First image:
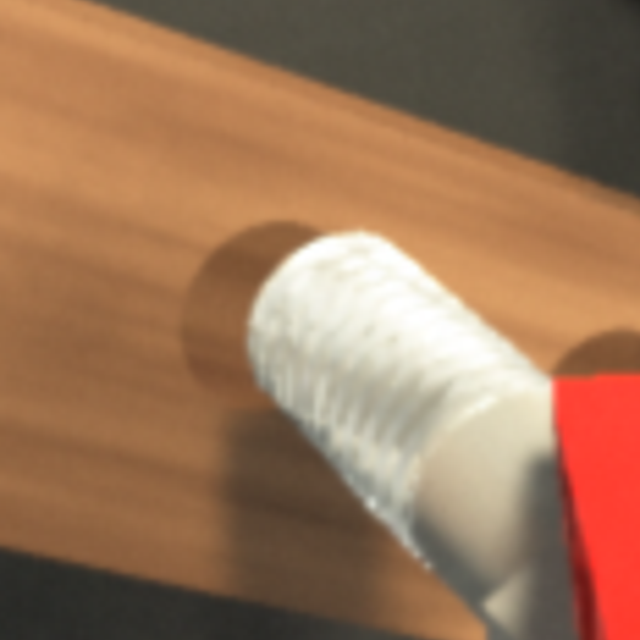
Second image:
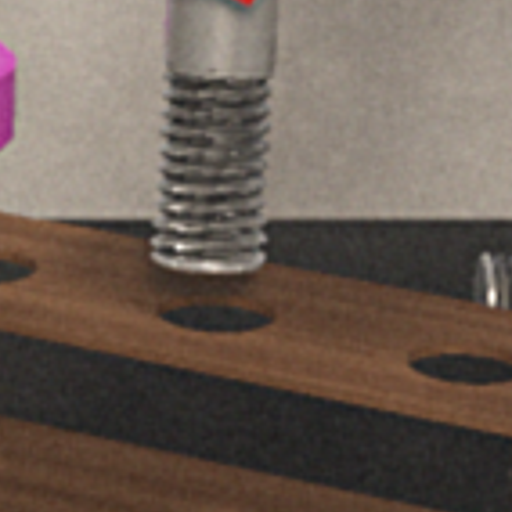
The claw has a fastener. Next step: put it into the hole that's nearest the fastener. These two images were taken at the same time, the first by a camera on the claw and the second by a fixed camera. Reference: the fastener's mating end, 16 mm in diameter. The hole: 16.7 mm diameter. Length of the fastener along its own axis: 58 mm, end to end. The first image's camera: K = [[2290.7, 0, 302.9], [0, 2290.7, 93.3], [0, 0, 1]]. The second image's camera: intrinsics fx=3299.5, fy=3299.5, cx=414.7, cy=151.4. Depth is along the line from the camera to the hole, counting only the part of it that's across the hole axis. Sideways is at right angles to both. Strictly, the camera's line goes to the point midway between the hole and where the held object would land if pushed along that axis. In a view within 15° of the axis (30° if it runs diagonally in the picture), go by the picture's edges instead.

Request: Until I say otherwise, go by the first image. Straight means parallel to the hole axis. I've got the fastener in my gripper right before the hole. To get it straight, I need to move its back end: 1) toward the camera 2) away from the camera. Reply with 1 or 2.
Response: 1
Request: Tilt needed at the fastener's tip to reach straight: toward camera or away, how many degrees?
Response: Away, 5°
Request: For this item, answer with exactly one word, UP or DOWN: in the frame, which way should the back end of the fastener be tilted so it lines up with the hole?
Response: UP
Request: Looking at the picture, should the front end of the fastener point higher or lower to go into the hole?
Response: lower
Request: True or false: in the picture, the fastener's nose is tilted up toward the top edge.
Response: True
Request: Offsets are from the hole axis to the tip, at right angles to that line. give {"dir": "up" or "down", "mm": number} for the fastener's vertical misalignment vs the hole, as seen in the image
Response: {"dir": "up", "mm": 2.5}
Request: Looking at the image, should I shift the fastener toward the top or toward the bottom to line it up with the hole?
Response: Shift it toward the bottom of the image.
